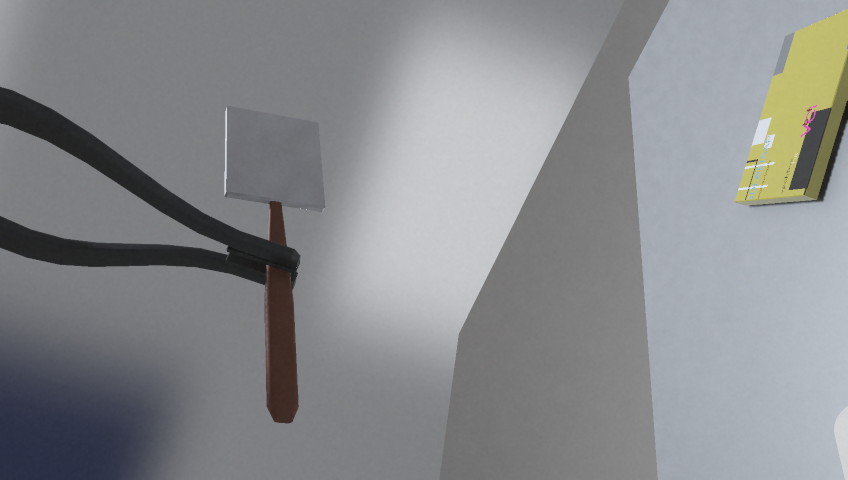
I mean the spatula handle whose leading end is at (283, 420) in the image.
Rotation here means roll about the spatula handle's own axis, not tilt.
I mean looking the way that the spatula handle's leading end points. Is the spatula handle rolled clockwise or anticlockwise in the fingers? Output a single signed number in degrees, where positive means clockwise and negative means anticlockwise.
-8
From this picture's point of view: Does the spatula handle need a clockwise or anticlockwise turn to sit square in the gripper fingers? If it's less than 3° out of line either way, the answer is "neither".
Anticlockwise
